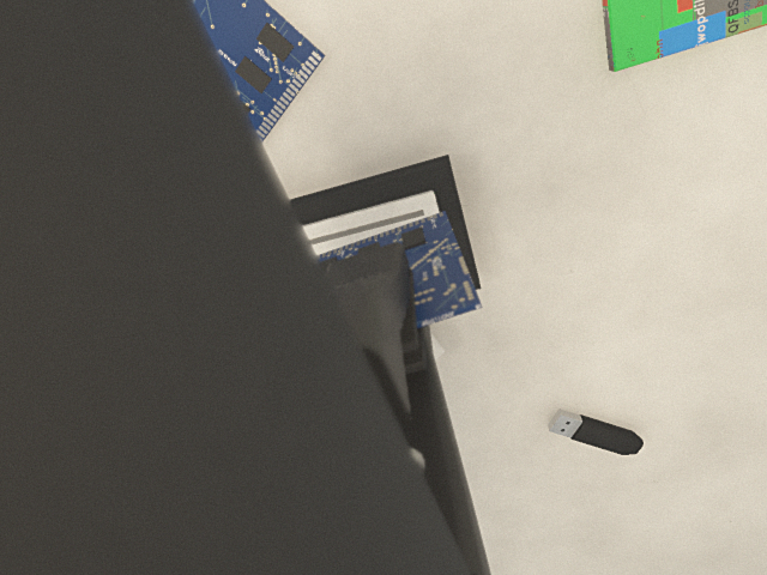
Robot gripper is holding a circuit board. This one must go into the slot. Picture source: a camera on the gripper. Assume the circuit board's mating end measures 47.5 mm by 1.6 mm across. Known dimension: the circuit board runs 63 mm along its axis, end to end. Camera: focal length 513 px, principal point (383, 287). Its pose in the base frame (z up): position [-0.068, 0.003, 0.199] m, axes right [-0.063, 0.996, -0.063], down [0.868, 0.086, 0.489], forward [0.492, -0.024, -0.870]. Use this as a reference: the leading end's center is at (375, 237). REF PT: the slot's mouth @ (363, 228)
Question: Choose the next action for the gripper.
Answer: Tilt the circuit board's back end 3.5 degrees left and 4.1 degrees away from the camera, pivoting on its leading end. Roll it 3.0 degrees clockwise, as seen from its back end. Move the circuit board 4.9 mm left and 11.8 mm away from the camera. Then guide it straight in.

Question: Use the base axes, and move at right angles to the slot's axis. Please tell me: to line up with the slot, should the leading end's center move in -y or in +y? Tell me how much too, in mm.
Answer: -y, 6.6 mm

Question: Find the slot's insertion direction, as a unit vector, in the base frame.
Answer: [0.00, 0.00, -1.00]

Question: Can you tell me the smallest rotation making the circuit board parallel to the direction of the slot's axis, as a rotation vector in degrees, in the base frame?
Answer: [4, 4, 0]

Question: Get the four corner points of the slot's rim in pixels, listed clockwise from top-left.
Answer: (305, 240), (423, 209), (424, 215), (307, 246)

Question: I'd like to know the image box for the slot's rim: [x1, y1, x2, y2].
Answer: [305, 209, 424, 246]

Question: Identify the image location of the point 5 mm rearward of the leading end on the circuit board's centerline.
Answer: (375, 242)

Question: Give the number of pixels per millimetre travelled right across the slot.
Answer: 2.6

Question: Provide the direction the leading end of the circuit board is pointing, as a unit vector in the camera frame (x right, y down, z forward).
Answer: [-0.01, -0.44, 0.90]

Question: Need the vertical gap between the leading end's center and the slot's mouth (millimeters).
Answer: 32.1 mm

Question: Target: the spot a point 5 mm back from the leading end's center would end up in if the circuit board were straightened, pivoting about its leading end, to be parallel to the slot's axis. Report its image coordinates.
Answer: (374, 243)

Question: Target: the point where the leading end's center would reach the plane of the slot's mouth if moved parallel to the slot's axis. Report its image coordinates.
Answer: (382, 203)
